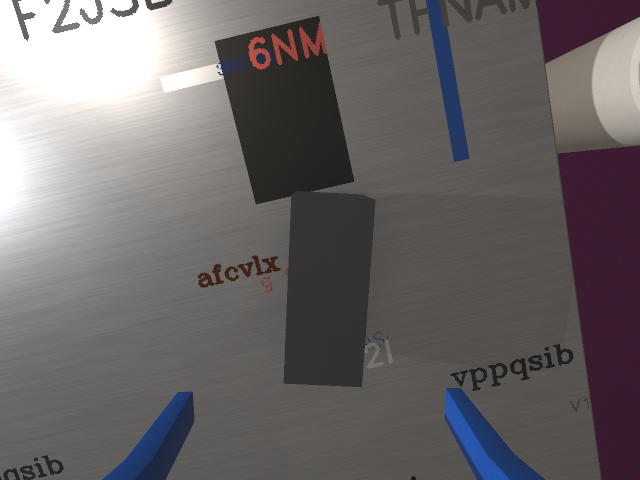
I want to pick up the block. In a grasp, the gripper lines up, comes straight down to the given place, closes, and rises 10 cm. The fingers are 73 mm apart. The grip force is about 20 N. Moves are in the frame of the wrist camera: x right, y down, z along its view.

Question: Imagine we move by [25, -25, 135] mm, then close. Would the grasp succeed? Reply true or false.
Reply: false

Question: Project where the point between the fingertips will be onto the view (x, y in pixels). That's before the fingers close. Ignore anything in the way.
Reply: [360, 276]

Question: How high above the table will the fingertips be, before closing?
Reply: 37 mm

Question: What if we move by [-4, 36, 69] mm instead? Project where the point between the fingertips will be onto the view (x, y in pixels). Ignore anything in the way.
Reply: [311, 422]

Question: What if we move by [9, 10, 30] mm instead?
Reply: [345, 398]

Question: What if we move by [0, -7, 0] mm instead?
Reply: [319, 382]
